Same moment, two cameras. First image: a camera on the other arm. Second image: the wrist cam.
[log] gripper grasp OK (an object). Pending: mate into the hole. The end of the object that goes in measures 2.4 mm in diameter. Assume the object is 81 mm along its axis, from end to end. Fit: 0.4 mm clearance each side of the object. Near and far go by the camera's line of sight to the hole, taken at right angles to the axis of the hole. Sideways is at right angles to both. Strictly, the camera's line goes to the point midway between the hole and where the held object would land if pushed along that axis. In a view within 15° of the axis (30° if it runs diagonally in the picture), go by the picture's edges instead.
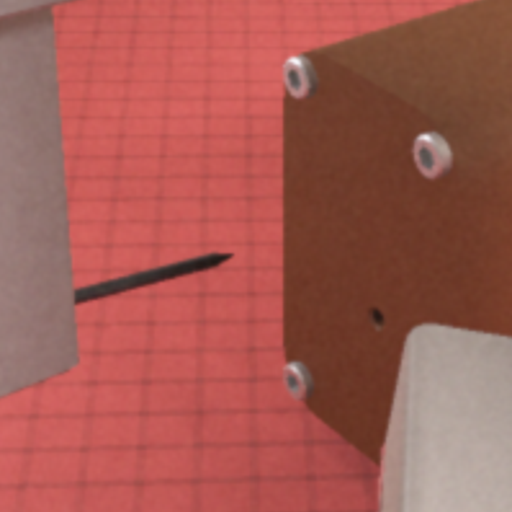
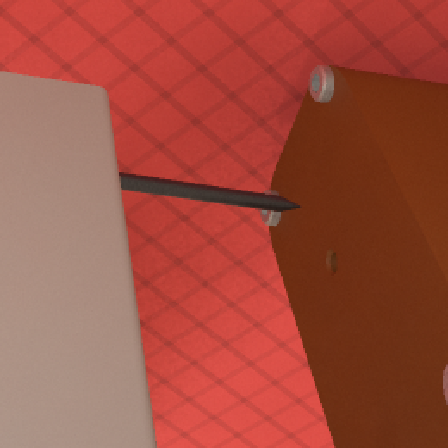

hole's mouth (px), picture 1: [376, 318]
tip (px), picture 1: [234, 254]
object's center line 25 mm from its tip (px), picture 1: [90, 292]
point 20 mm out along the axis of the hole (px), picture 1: [273, 363]
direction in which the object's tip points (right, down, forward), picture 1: [0.78, -0.21, 0.58]
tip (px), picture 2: [300, 206]
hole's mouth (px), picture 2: [331, 262]
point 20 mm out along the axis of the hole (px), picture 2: [217, 246]
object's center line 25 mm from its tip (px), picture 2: [145, 184]
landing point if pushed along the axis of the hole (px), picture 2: [387, 219]
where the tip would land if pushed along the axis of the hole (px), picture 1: [305, 227]
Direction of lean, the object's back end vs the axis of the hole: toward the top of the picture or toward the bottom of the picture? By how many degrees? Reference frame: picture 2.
0°
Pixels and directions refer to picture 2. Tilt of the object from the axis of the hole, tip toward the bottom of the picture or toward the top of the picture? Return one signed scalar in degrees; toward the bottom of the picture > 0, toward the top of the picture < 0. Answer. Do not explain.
0
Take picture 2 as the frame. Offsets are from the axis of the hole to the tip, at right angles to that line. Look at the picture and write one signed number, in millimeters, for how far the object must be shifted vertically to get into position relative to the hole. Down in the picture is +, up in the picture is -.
+7.5 mm
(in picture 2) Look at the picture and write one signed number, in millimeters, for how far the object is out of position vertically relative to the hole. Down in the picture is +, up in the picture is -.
-7.5 mm
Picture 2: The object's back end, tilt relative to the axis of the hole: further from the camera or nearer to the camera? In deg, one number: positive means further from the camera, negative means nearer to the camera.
-5
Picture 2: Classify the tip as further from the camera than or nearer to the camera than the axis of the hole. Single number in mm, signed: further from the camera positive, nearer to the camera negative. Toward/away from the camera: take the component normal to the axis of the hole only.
-18.8
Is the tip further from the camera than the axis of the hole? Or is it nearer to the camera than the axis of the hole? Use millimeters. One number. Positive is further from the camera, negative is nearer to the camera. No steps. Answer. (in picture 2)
-18.8
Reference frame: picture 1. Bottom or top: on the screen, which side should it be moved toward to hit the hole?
bottom
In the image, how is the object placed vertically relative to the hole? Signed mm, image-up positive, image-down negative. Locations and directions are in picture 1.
+17.8 mm
